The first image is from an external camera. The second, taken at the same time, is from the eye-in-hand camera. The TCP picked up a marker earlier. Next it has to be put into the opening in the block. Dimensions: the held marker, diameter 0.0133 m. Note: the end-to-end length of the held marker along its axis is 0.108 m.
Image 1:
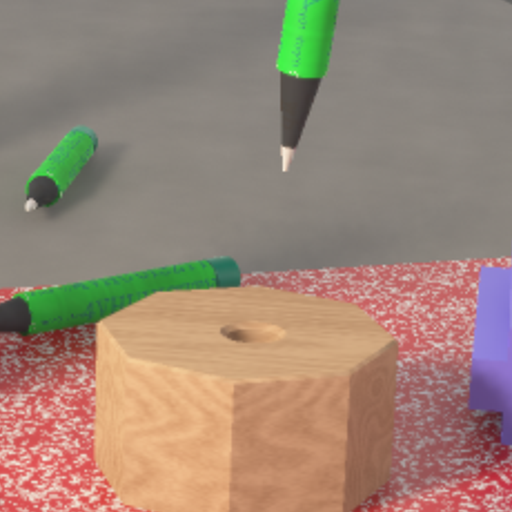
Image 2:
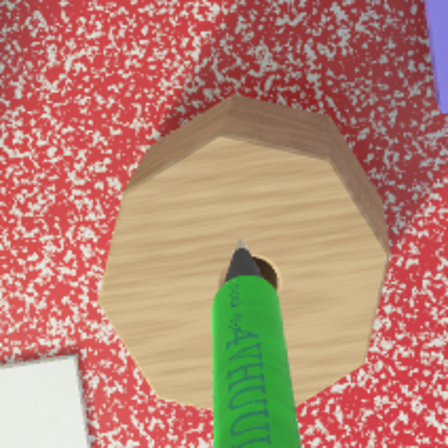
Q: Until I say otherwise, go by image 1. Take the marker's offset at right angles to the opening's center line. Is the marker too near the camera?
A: No
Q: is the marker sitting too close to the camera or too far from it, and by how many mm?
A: too far from the camera, 25.9 mm
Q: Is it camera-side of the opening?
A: No.
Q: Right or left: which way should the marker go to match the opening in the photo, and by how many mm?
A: Left, 6.6 mm
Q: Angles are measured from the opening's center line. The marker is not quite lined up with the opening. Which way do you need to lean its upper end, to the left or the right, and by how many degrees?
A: To the left, 7°
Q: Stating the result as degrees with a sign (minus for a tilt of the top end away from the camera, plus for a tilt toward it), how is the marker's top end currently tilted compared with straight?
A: +5°
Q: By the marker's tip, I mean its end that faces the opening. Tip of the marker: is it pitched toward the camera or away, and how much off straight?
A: Away, 5°
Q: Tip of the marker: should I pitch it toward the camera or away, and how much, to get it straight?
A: Toward, 5°
